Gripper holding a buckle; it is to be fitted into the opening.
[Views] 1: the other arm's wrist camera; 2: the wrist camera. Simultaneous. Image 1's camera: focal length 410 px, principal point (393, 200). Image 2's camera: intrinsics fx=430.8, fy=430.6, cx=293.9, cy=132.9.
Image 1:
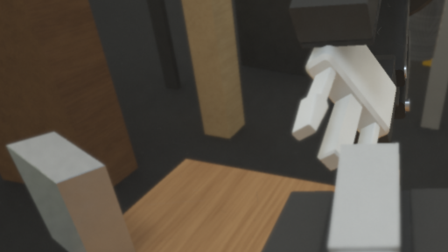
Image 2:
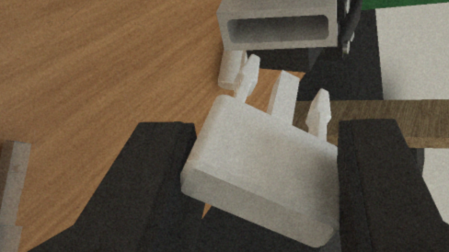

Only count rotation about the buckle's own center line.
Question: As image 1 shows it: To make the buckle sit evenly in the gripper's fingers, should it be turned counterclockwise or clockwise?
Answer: clockwise
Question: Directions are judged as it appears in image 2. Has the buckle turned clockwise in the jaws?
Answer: yes
